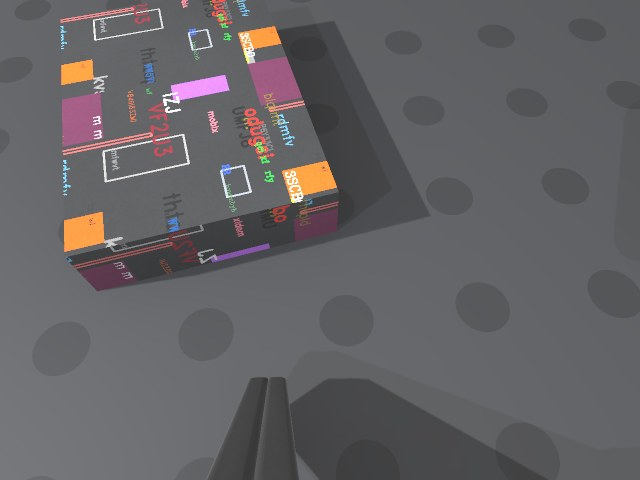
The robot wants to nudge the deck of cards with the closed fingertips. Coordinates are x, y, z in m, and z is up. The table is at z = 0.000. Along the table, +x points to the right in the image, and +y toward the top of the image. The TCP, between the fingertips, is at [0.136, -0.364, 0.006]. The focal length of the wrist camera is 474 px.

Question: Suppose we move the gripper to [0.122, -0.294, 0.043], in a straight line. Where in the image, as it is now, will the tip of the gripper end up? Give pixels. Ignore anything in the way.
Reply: [205, 15]

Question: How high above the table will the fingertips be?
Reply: 0.043 m

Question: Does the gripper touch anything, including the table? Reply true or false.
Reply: false

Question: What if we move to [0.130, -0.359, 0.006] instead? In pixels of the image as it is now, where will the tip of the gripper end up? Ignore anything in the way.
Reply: [244, 369]

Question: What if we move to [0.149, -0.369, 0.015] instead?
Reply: [334, 409]

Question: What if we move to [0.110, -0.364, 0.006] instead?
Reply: [139, 396]
